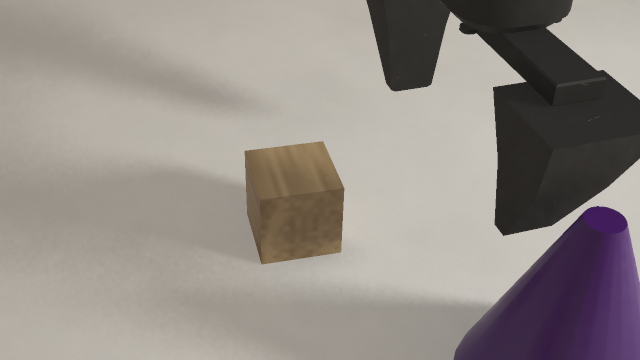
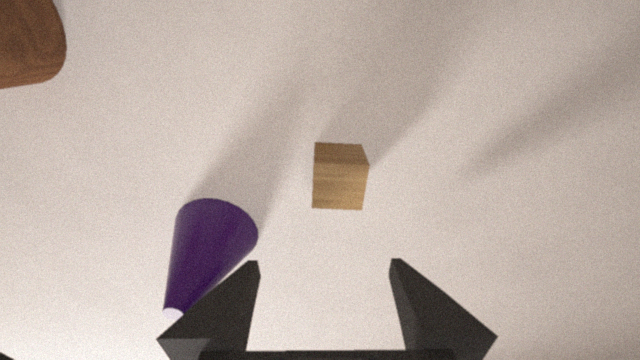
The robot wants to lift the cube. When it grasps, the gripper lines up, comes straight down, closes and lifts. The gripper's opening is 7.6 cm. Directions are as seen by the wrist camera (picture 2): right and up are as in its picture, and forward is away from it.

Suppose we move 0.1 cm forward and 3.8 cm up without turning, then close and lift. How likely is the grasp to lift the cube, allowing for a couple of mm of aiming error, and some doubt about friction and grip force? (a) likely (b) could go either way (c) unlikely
b
